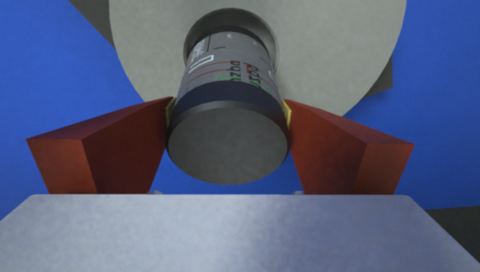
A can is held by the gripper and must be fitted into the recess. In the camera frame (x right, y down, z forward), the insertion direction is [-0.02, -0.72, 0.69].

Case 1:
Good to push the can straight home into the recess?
Yes. It's lined up and straight, so guide it straight in.
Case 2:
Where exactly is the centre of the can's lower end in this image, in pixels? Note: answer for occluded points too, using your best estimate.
(229, 67)
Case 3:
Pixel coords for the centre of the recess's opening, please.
(231, 60)
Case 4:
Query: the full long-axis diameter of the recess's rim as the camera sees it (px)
91
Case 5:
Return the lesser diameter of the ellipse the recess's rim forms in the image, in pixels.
86
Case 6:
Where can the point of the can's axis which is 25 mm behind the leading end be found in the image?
(229, 84)
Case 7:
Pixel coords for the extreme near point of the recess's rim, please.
(232, 11)
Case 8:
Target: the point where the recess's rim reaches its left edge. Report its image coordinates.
(186, 59)
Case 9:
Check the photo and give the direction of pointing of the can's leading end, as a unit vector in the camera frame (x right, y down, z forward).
[-0.02, -0.72, 0.70]
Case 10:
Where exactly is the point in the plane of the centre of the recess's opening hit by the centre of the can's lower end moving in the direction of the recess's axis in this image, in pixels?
(229, 63)
